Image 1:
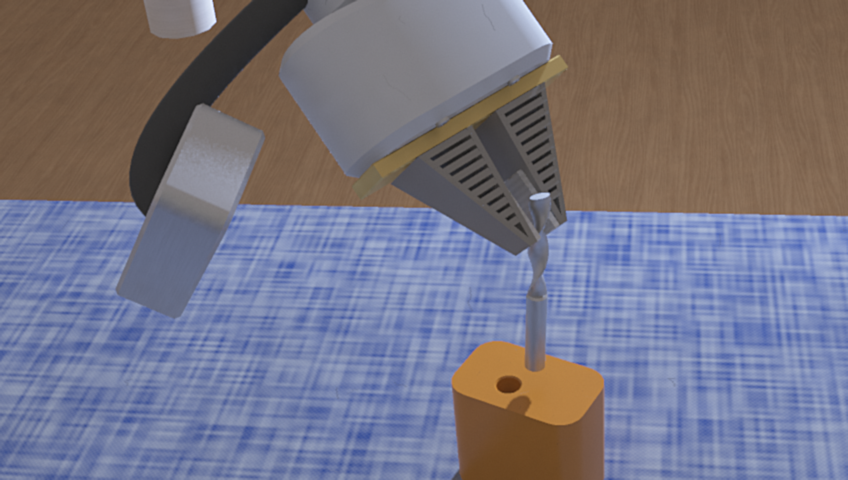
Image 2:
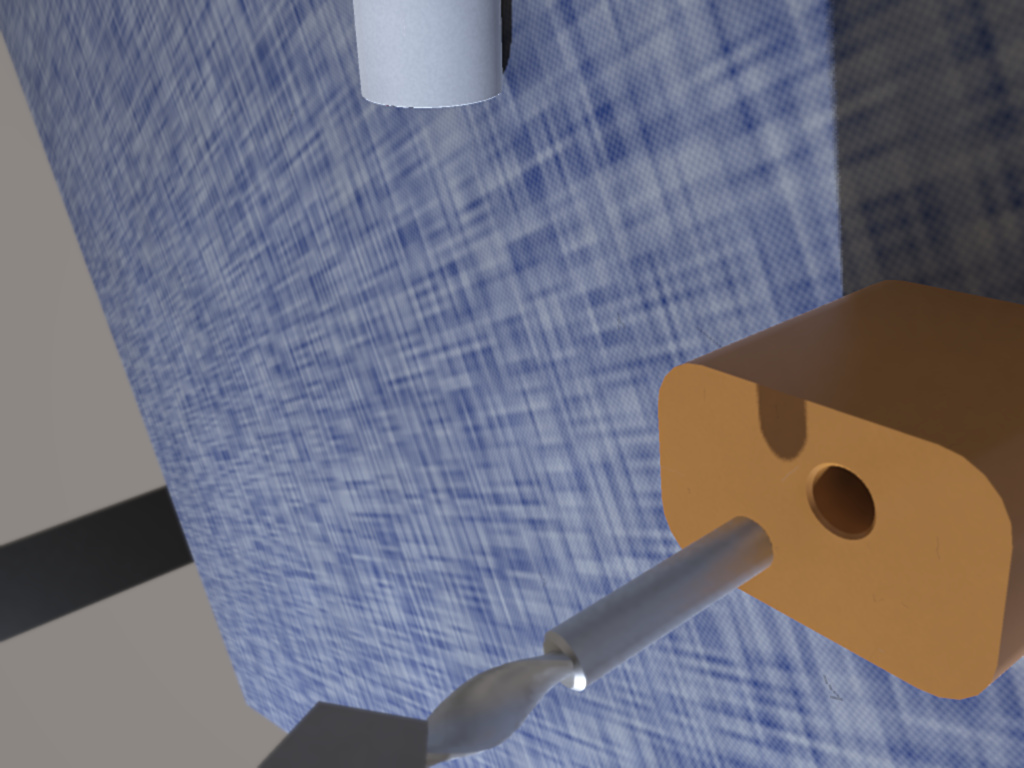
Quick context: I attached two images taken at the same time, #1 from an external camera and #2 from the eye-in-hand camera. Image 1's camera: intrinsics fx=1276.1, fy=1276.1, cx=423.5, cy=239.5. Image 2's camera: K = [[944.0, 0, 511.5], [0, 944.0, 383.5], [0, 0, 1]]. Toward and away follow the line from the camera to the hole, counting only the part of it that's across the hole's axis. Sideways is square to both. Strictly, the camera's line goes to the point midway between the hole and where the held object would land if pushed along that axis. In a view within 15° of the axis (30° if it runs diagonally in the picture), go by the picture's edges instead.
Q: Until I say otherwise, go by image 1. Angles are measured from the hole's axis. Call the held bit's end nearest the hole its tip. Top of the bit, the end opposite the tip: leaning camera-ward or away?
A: Away
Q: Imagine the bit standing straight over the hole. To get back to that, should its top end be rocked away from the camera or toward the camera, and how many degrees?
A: Toward the camera, 2.7 degrees.
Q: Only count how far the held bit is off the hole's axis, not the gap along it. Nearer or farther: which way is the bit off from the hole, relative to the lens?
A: Farther
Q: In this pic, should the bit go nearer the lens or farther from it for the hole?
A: Nearer
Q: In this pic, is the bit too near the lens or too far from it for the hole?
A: Too far
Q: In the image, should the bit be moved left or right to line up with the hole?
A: Left
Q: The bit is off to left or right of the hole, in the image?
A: Right
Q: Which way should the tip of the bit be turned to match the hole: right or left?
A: Right
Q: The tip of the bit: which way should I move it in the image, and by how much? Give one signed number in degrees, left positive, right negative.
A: -3.4°
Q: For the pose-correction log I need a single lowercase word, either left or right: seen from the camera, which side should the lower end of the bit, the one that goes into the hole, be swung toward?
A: right
